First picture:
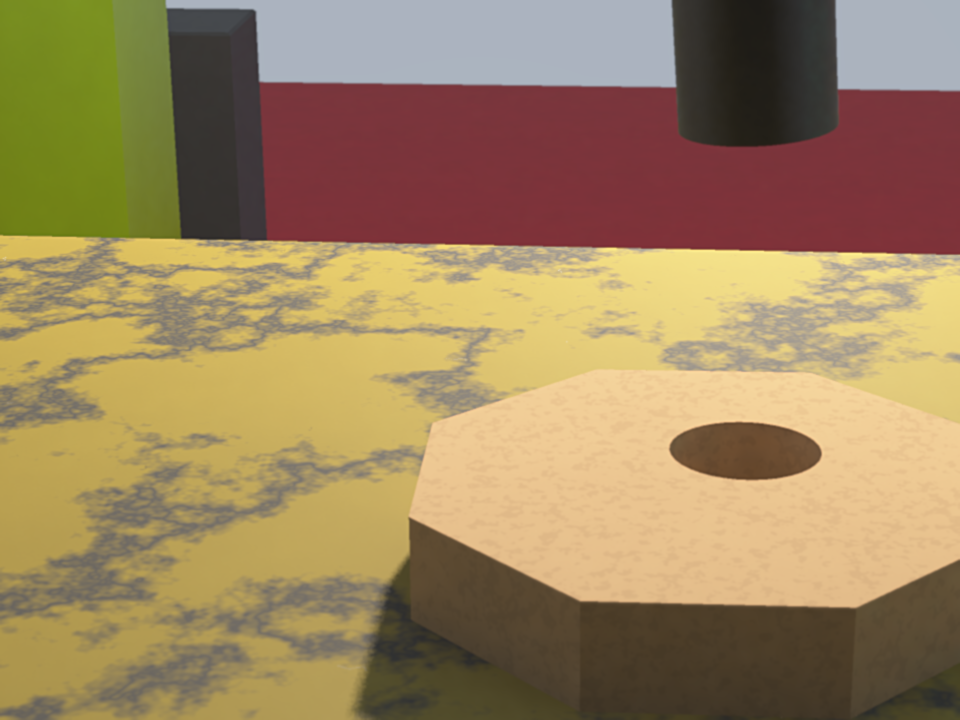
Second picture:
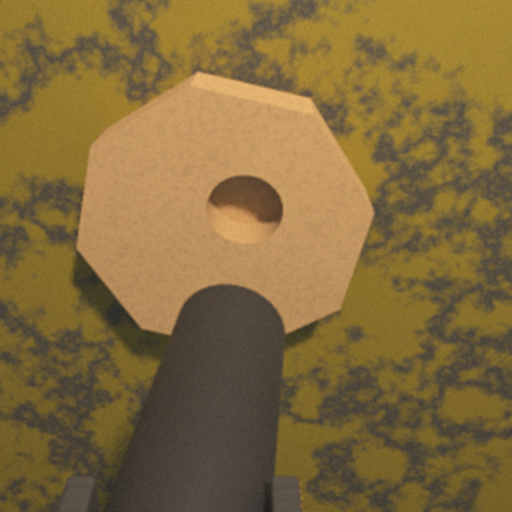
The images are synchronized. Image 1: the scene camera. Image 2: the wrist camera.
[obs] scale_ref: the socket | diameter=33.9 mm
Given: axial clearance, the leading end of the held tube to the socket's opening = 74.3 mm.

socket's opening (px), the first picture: (745, 450)
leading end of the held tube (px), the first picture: (758, 126)
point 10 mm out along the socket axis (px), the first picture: (746, 408)
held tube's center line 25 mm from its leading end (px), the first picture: (753, 8)
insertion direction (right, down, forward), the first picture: [0.01, 0.94, 0.35]
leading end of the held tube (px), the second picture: (230, 330)
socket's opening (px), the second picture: (244, 210)
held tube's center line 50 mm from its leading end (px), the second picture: (195, 488)
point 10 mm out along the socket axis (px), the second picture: (243, 221)
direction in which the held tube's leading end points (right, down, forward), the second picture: [0.14, -0.31, 0.94]
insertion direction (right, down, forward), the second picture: [0.07, -0.33, 0.94]
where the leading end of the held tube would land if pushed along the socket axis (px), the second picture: (244, 213)
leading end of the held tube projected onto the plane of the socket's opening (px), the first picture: (746, 452)

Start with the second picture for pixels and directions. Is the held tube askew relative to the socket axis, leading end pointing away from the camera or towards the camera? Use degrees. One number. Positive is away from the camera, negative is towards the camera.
1

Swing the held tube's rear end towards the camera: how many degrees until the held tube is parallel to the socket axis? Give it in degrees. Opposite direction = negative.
-1
